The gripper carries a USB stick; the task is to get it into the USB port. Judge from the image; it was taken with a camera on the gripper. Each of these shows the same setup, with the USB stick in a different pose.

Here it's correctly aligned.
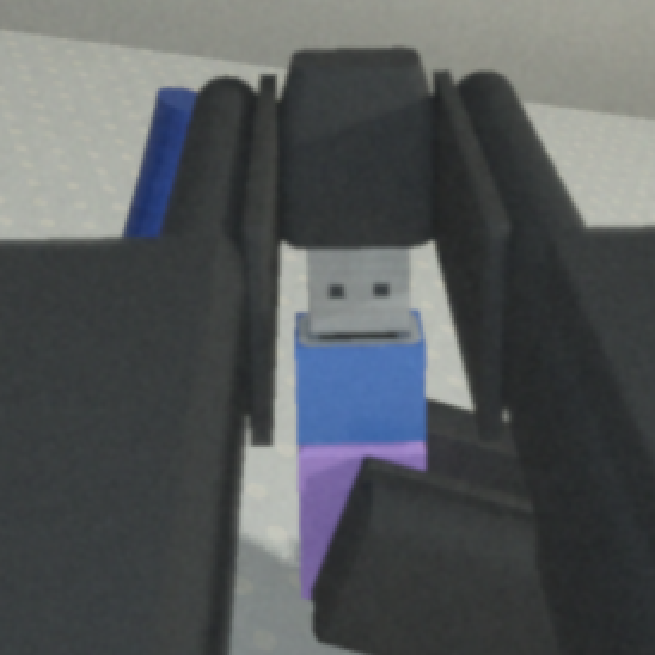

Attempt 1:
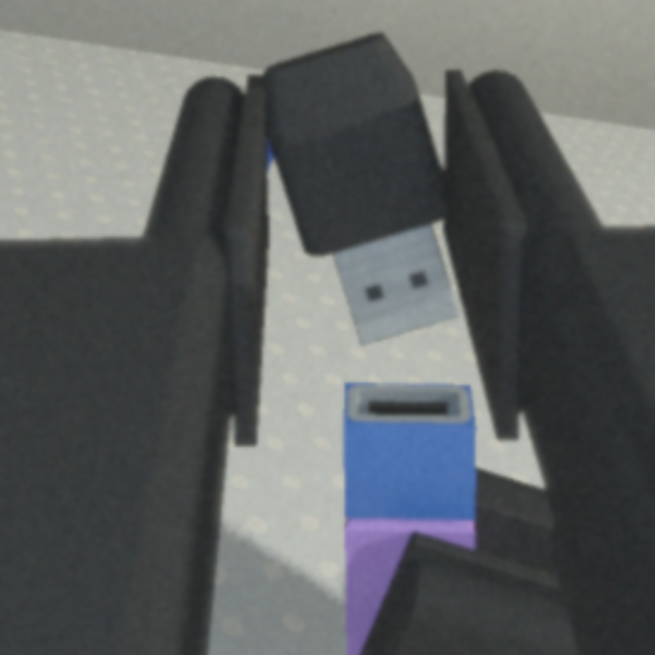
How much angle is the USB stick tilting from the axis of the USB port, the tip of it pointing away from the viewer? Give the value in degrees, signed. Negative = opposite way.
-8
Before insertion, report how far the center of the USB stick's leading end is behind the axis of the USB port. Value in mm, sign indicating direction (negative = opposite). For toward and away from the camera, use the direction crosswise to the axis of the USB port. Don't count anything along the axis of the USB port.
0.0
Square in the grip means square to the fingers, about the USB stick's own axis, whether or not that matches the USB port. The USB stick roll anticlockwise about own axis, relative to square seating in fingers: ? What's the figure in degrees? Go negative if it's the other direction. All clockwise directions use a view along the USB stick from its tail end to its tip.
-1

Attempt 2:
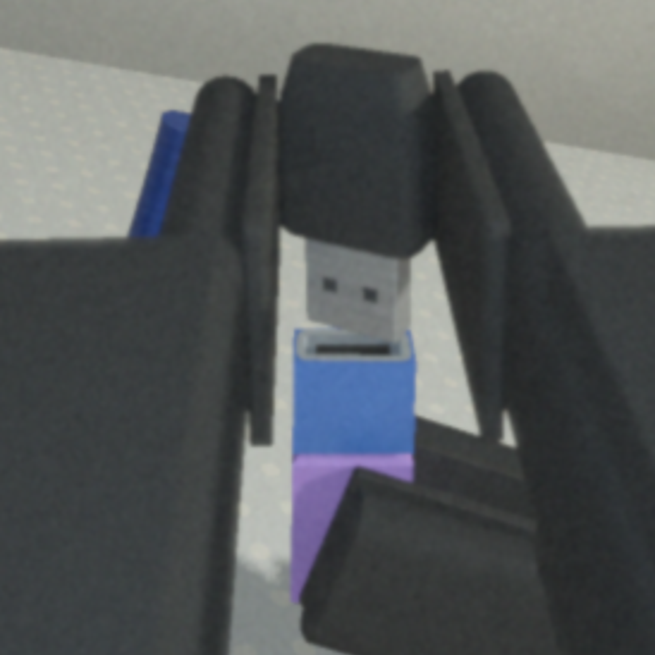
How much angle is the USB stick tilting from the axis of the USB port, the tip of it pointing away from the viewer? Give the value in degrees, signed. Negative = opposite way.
+1
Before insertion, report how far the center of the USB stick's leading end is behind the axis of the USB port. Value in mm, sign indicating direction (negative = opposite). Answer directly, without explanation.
-7.1
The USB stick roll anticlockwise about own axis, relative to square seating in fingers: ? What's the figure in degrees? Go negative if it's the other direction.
-28

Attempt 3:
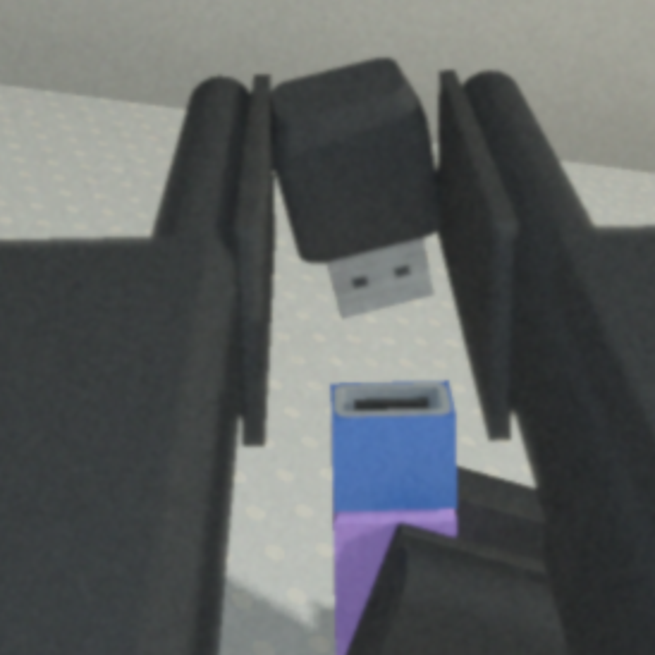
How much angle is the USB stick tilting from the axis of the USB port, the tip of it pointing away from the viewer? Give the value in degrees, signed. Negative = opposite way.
+21
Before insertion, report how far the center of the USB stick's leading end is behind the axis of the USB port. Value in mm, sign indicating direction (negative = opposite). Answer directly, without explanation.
+2.0
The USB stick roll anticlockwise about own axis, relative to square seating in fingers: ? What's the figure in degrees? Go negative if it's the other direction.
+8

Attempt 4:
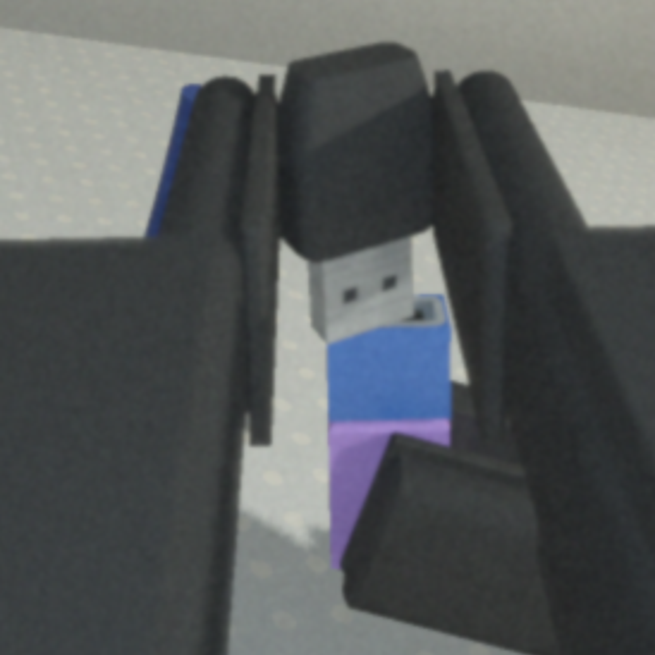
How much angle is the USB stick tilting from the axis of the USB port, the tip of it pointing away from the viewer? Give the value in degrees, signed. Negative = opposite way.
+2
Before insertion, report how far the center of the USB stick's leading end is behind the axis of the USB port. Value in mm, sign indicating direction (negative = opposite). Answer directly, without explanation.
-6.7
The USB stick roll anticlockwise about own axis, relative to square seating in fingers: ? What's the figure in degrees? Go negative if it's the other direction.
+26

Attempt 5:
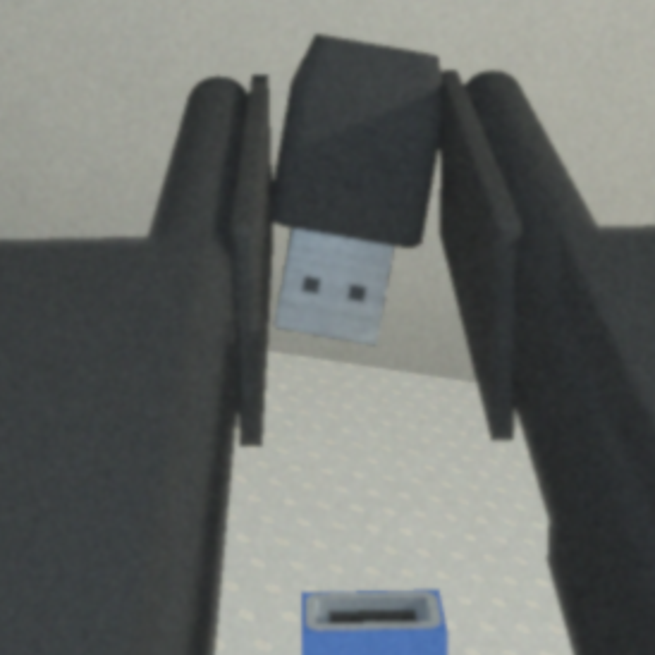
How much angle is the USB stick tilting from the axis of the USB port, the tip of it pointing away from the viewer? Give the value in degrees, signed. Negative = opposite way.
0
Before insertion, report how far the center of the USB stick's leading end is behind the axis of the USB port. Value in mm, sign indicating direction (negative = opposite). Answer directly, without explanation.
+7.8
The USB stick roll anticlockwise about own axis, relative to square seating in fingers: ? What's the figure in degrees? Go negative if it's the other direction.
0

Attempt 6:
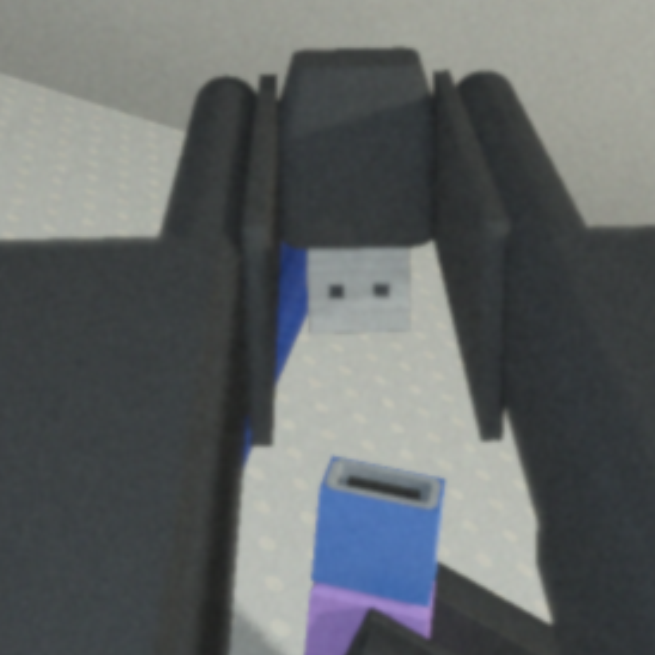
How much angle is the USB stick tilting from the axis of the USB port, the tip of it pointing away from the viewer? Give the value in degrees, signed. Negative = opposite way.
+7
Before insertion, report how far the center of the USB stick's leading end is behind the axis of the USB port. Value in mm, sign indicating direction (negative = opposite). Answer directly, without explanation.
-7.6
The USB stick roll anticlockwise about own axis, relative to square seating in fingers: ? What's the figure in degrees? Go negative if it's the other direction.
0

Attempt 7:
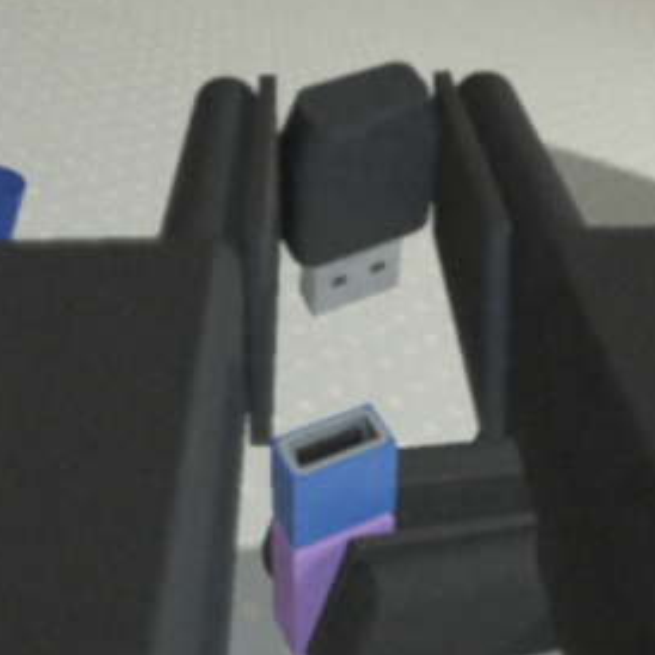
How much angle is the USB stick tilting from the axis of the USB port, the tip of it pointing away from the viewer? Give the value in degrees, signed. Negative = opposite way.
+12
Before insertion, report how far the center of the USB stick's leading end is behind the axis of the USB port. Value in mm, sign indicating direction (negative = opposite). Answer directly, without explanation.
+0.5
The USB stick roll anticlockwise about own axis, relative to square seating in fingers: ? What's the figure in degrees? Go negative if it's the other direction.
+24
